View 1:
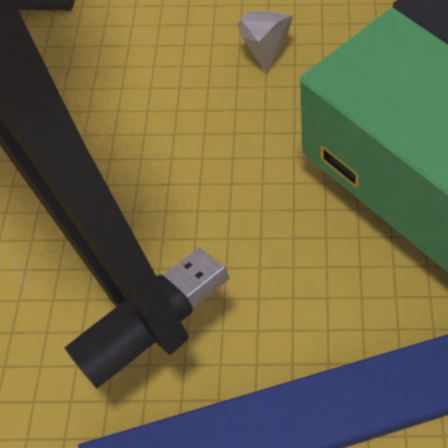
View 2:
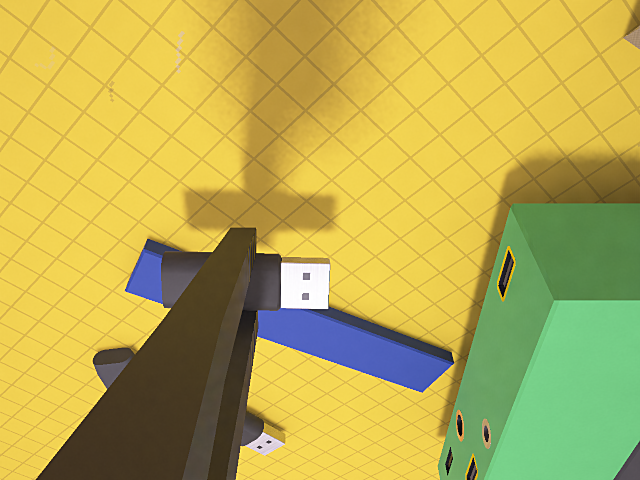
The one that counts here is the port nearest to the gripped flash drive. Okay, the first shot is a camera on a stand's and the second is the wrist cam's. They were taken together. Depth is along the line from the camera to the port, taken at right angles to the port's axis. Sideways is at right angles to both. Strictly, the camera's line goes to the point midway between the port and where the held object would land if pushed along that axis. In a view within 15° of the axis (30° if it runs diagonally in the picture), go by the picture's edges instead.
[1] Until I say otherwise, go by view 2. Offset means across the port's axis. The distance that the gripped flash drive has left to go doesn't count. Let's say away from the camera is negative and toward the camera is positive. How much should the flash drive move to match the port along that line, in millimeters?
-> -2.8 mm
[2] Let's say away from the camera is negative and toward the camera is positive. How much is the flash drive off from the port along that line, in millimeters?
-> +2.8 mm
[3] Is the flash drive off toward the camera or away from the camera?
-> toward the camera
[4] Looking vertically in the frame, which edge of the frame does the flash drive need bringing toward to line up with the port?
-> The top edge
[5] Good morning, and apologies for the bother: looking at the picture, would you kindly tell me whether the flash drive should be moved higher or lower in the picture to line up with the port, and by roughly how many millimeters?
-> Higher, by 2.3 mm
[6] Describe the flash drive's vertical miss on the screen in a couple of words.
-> Too far down
